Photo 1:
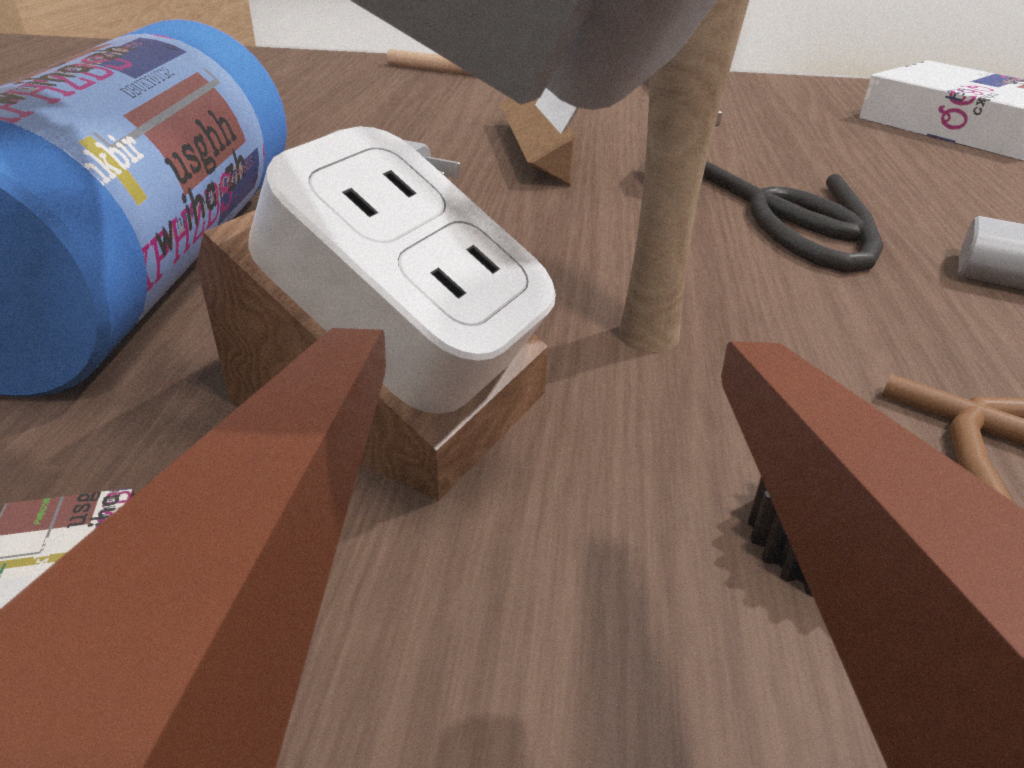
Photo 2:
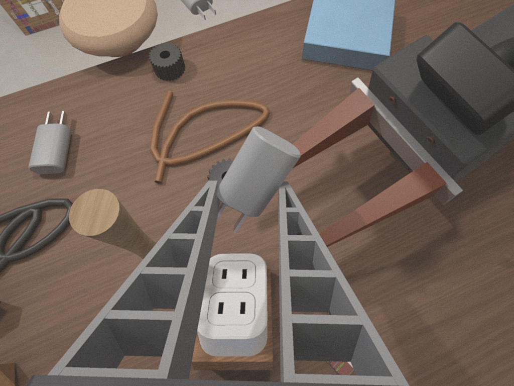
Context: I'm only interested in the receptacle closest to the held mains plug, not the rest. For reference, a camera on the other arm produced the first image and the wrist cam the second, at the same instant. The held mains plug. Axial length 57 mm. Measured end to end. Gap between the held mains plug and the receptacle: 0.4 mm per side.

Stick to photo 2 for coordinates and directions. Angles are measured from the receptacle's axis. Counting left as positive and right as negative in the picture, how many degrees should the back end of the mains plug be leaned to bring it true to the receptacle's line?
31°

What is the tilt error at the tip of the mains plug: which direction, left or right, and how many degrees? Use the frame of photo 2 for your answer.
Left, 31°

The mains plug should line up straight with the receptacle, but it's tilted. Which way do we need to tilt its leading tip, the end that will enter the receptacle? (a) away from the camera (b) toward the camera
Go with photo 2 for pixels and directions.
a

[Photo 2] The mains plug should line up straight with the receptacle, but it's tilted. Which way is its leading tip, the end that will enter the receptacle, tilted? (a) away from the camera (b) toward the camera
b

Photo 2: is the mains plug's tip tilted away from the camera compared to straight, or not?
no

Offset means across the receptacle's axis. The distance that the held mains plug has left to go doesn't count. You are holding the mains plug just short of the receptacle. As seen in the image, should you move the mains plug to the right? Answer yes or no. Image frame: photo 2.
Yes

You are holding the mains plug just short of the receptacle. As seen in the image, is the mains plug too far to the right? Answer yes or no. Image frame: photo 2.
No

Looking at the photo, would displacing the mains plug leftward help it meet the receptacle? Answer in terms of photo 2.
No
